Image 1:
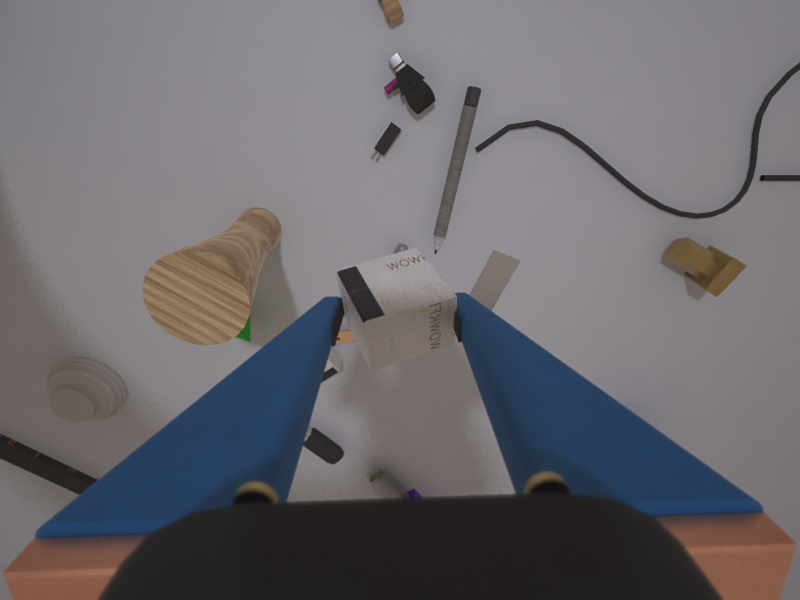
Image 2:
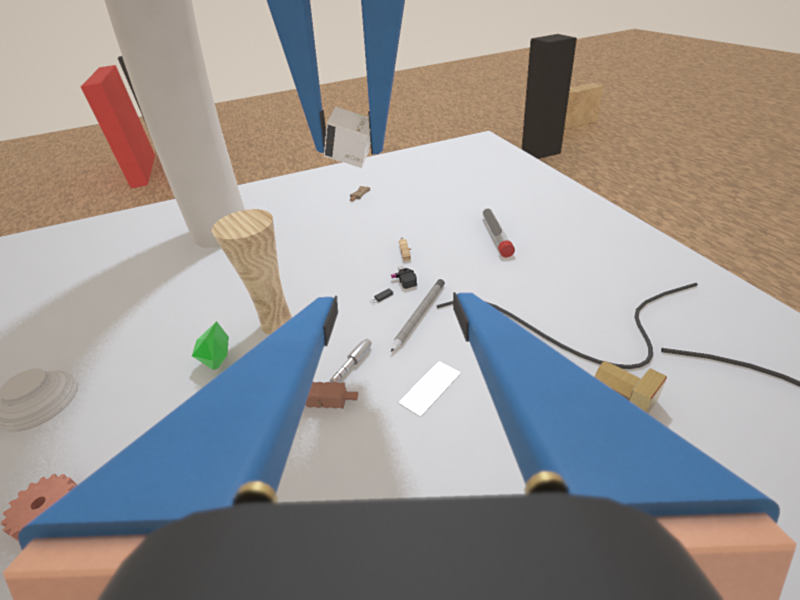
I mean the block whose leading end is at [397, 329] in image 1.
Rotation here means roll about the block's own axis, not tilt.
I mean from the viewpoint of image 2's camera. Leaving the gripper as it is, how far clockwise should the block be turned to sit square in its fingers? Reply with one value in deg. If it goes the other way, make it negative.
-21
